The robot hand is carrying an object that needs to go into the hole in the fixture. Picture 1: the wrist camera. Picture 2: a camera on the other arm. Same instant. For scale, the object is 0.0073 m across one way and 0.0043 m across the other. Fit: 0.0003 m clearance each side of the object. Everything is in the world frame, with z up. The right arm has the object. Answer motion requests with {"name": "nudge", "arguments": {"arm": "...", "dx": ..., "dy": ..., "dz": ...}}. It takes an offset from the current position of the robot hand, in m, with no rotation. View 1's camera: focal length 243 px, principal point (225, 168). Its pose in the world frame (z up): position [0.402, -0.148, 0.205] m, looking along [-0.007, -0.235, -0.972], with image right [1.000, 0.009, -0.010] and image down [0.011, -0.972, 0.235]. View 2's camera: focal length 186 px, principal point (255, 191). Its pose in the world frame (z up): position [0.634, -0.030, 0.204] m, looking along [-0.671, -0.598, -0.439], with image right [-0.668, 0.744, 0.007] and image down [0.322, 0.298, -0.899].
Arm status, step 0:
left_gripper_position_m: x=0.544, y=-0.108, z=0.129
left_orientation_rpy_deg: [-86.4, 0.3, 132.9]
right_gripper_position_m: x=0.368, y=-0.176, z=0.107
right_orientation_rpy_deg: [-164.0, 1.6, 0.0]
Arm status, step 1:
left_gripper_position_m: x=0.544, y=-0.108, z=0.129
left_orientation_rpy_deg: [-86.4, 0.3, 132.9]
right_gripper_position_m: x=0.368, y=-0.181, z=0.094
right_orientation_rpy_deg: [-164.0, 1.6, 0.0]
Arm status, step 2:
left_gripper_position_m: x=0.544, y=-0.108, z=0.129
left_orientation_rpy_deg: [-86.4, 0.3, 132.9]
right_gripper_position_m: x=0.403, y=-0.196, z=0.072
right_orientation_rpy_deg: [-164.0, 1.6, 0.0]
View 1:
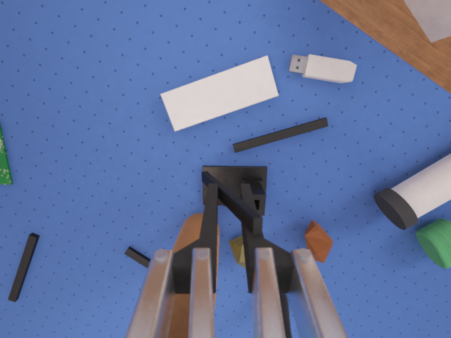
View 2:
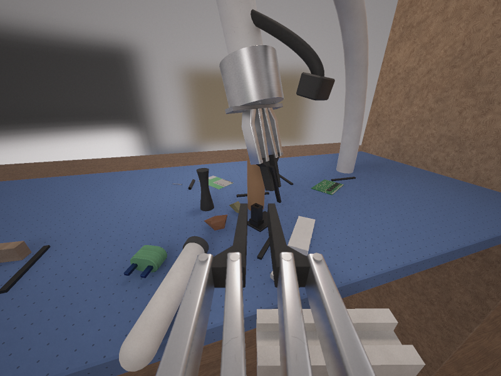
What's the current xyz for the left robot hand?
x=0.544, y=-0.108, z=0.129
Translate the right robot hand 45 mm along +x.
{"name": "nudge", "arguments": {"arm": "right", "dx": 0.045, "dy": 0.000, "dz": 0.000}}
